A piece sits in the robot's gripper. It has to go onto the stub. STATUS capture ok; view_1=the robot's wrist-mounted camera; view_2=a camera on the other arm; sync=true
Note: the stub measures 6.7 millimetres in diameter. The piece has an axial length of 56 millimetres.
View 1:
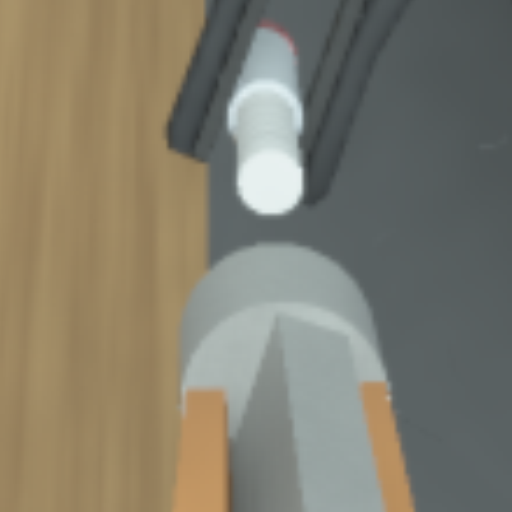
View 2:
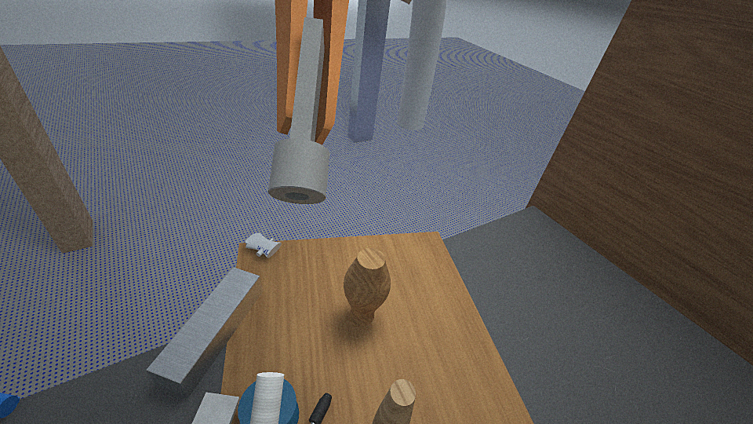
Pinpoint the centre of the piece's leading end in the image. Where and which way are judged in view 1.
(276, 339)

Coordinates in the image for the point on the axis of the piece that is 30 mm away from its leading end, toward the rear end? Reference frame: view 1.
(296, 491)

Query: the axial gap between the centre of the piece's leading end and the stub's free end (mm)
47.4 mm

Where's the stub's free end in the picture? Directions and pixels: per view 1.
(270, 182)

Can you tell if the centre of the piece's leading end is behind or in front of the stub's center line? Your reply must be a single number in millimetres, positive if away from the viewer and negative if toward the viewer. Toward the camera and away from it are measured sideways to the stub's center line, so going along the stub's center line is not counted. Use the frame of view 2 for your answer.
-1.1

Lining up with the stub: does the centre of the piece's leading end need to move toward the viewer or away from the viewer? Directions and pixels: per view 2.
away

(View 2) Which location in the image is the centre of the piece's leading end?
(297, 196)

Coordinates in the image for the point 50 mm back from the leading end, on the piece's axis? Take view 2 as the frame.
(313, 50)

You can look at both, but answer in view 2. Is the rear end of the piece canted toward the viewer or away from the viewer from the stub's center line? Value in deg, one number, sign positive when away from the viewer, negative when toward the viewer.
0

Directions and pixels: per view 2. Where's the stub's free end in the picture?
(270, 374)

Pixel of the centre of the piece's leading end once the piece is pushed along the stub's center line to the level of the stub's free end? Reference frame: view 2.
(274, 375)

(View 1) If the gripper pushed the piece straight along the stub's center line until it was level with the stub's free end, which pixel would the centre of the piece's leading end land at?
(264, 170)

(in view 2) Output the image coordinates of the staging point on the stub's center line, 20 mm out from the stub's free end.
(281, 293)

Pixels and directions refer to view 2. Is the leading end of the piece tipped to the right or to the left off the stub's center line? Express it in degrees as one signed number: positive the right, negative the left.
1

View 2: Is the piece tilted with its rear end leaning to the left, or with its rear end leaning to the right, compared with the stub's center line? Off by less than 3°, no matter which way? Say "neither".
neither

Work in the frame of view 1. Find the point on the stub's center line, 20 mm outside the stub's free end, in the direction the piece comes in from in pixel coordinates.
(275, 246)
